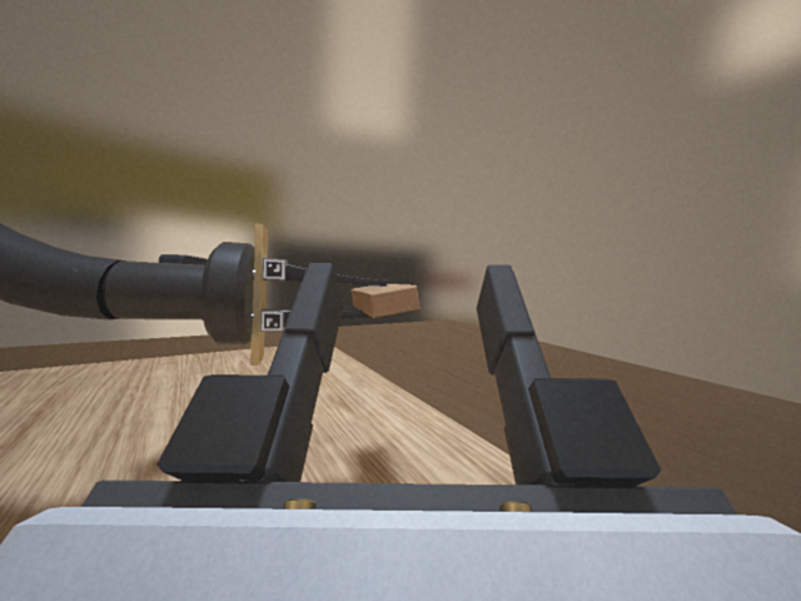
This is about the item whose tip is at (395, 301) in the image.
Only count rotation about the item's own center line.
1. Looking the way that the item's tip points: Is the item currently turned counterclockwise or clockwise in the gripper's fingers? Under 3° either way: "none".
clockwise

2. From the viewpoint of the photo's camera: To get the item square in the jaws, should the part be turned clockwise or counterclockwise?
clockwise

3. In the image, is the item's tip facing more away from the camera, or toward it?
toward
